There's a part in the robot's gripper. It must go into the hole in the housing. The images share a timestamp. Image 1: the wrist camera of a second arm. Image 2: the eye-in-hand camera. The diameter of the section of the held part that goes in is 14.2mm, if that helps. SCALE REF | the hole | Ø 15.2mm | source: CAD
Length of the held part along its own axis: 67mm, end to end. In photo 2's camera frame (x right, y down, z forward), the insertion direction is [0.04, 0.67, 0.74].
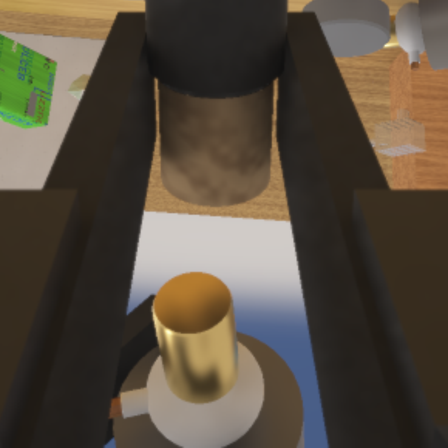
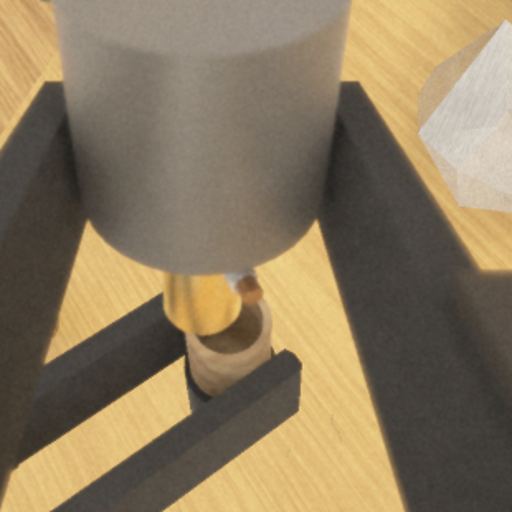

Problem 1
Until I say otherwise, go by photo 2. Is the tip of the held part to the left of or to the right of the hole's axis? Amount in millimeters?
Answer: Left, 5 mm
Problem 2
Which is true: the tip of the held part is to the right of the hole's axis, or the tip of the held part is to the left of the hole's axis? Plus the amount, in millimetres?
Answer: Left, 5 mm
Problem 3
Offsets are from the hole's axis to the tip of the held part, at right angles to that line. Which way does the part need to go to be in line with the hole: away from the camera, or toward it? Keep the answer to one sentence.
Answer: It needs to go away from the camera.
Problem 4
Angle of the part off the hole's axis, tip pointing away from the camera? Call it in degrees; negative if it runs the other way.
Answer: -8
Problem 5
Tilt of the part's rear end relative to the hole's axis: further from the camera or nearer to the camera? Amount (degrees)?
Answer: Further, 8°
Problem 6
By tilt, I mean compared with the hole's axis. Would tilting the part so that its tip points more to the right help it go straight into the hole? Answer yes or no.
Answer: yes
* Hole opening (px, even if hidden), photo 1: (215, 174)
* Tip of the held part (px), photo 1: (192, 301)
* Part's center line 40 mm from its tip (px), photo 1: (211, 433)
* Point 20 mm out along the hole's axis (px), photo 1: (215, 266)
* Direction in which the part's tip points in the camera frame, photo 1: [-0.08, -0.85, -0.52]
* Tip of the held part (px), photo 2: (202, 303)
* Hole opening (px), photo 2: (228, 320)
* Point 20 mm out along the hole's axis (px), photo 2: (225, 270)
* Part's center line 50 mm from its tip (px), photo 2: (202, 83)
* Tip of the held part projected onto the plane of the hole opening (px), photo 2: (207, 354)
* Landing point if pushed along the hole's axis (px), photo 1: (191, 201)
